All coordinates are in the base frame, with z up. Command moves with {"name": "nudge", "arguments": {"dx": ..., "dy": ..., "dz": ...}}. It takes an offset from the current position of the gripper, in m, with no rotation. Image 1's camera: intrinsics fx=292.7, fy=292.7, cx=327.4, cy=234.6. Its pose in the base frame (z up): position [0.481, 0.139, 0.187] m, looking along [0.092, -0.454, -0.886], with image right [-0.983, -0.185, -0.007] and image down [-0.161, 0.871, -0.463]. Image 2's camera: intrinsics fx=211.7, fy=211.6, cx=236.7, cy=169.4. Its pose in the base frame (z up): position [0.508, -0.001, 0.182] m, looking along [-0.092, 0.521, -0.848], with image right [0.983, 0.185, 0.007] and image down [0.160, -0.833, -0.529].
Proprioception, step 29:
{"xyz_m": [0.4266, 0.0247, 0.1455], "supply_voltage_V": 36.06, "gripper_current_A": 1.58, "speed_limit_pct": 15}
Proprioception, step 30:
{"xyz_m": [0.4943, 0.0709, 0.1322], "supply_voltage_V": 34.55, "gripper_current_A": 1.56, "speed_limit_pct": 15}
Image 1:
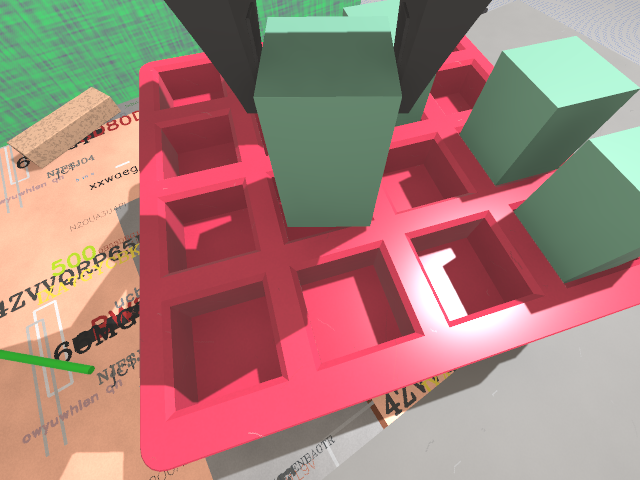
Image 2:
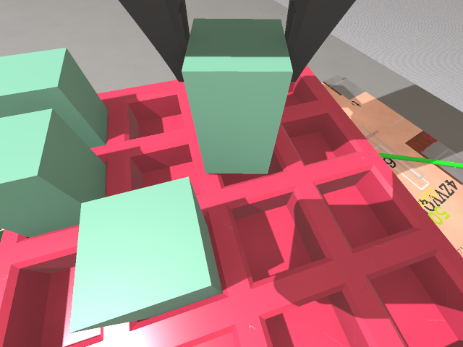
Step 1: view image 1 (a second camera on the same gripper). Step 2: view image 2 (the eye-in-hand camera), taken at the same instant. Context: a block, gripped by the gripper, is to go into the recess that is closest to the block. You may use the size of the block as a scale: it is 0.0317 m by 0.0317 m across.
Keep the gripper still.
{"name": "nudge", "arguments": {"dx": 0.0000, "dy": 0.0000, "dz": 0.0000}}
